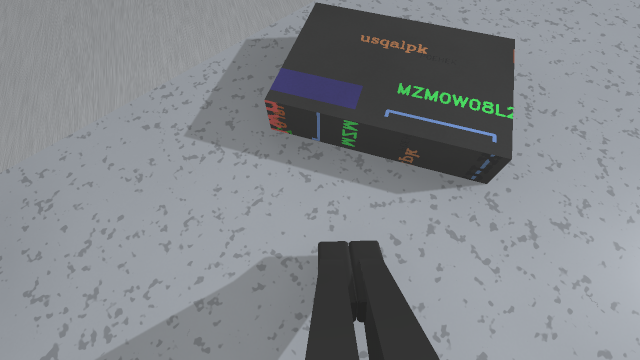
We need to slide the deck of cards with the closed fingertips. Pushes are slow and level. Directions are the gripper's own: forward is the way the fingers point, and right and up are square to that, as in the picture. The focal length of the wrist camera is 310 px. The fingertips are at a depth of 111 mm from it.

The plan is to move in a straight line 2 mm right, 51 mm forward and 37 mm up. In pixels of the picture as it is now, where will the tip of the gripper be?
[342, 113]

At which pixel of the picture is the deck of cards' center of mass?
[392, 84]

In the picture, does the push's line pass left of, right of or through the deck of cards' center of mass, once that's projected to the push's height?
Left of it

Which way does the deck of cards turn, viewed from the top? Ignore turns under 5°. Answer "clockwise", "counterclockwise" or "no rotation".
clockwise
